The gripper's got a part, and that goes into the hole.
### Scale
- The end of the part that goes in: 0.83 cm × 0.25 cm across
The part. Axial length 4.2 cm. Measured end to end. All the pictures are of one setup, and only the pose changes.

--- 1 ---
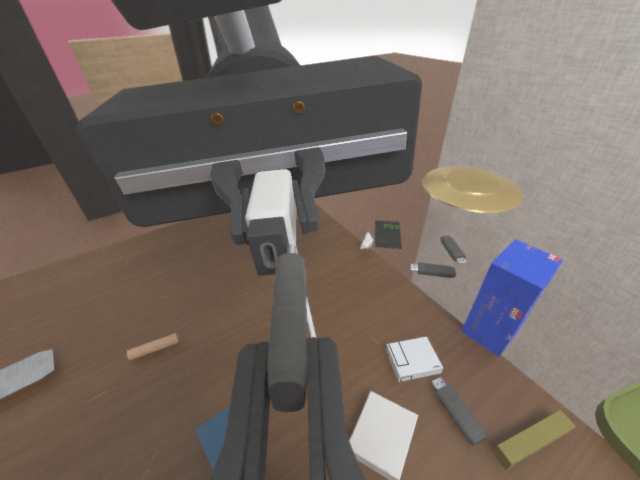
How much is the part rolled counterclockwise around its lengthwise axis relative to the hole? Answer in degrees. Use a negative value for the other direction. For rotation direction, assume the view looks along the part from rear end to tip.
-4

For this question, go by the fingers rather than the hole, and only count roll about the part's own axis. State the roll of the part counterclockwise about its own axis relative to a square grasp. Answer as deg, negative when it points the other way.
-3

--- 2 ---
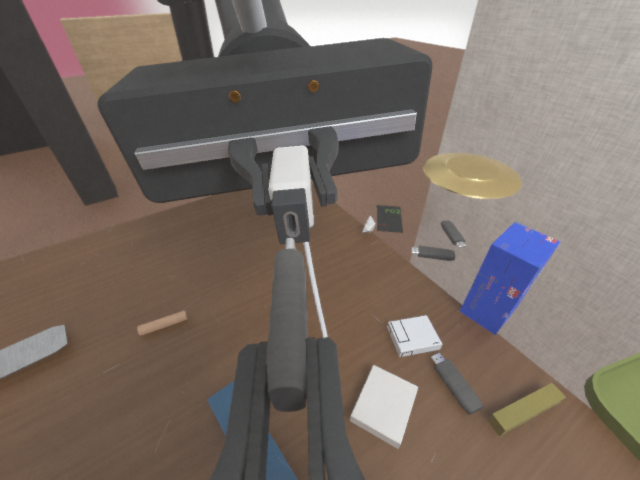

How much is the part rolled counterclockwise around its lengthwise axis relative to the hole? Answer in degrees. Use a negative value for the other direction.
0

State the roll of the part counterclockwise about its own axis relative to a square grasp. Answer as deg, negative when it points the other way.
0

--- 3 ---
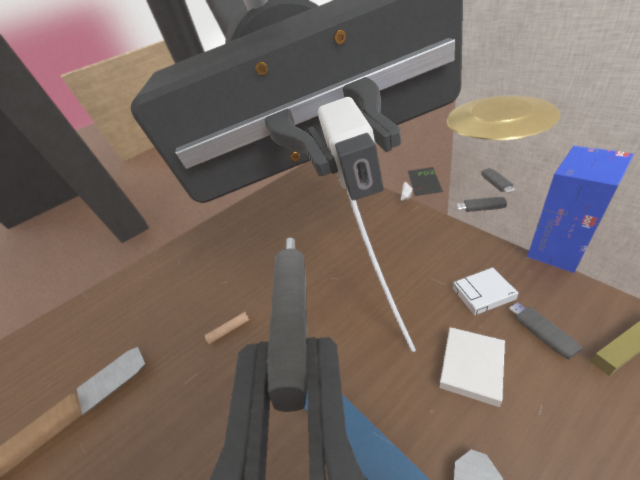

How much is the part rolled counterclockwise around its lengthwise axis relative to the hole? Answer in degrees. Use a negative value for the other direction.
-14

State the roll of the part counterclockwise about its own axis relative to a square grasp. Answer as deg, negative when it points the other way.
-2

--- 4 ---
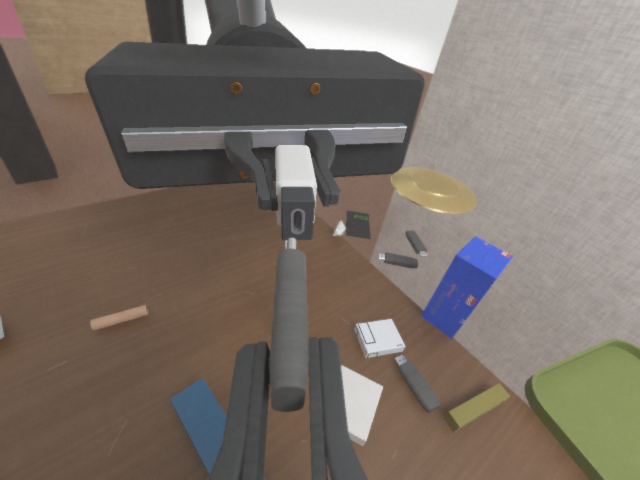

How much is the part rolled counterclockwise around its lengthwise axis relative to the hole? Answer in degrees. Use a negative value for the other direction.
-2

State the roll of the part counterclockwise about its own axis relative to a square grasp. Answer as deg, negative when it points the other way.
-10

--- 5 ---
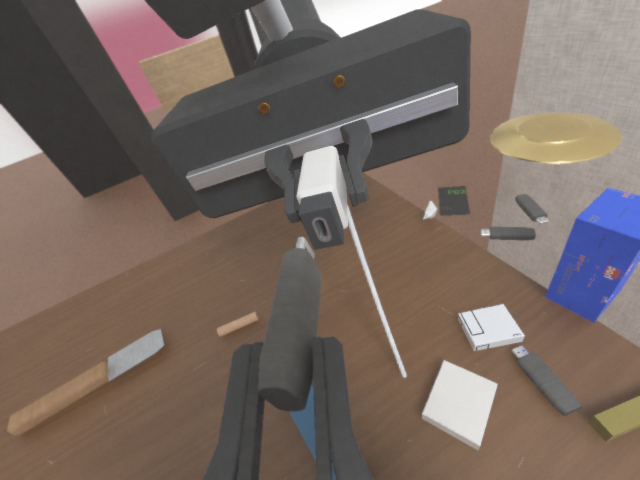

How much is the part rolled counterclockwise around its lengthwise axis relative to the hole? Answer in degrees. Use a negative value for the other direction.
7

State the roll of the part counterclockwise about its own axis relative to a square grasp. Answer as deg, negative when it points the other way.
20

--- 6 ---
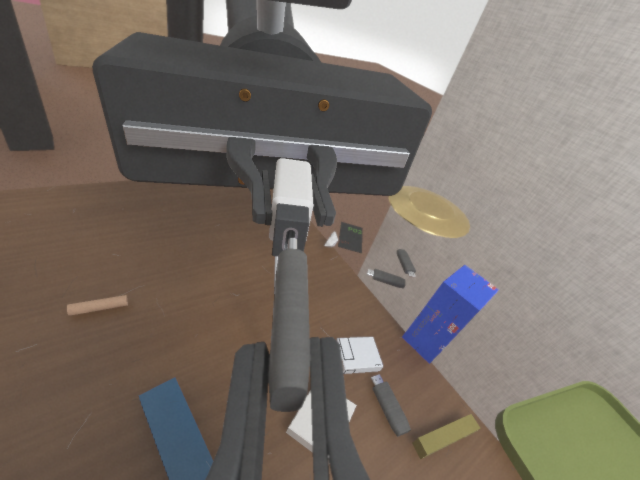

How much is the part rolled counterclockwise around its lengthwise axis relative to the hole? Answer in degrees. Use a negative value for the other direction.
0

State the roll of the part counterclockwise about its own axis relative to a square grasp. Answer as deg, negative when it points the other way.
-15

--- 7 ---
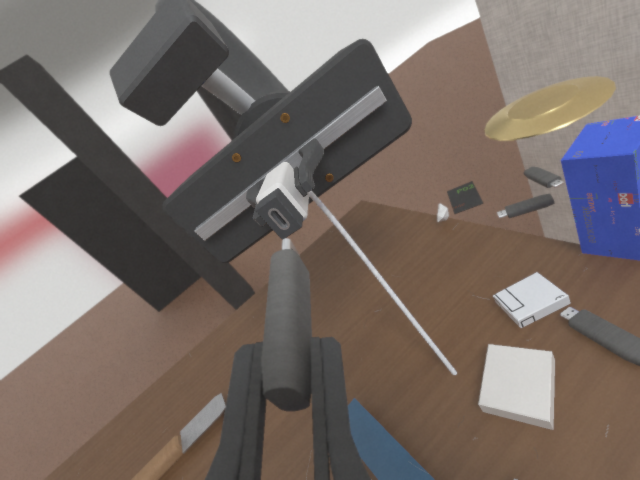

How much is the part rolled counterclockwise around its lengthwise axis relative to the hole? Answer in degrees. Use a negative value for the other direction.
-15

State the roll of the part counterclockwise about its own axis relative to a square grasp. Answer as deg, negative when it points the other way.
17

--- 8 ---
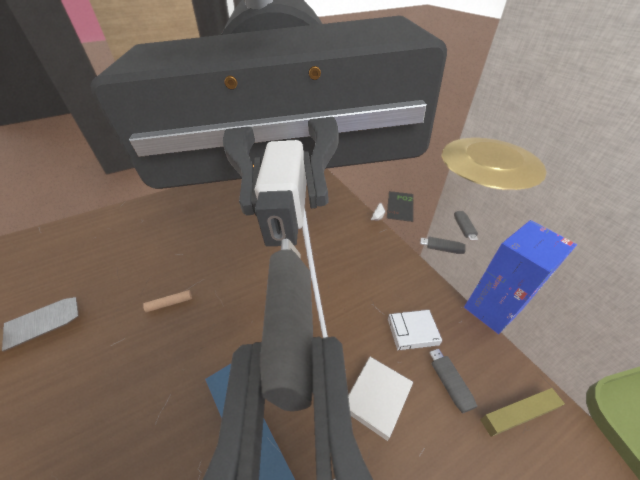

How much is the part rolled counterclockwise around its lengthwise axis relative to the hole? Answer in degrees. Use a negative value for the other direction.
23

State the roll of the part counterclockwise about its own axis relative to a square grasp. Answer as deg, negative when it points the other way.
23
